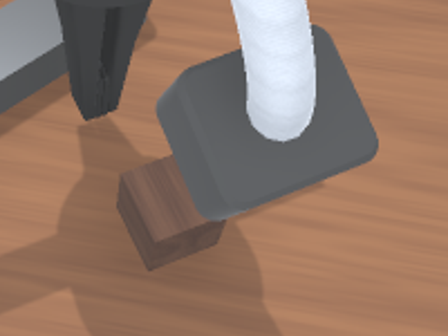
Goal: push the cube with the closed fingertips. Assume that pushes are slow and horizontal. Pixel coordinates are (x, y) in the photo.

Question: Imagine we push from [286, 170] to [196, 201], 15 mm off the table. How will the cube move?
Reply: It slides along with almost no turn.
